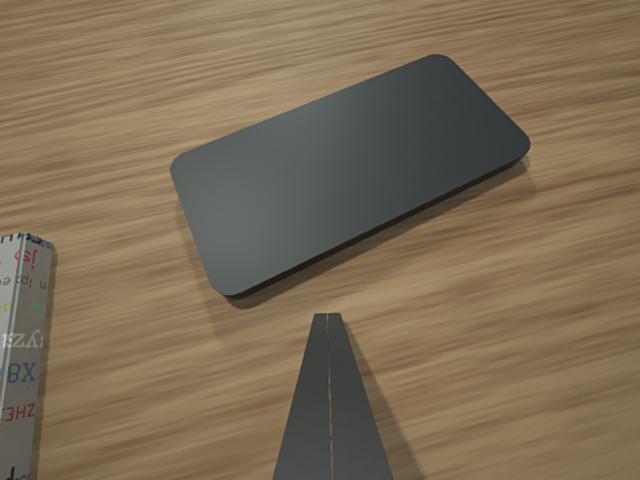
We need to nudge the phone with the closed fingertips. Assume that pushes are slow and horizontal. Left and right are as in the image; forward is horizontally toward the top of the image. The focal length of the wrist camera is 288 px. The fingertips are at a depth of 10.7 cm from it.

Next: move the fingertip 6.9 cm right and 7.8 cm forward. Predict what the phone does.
It slides, and turns counterclockwise by about 10° (seen from above).

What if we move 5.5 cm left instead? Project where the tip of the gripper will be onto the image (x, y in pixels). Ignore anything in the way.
(183, 317)
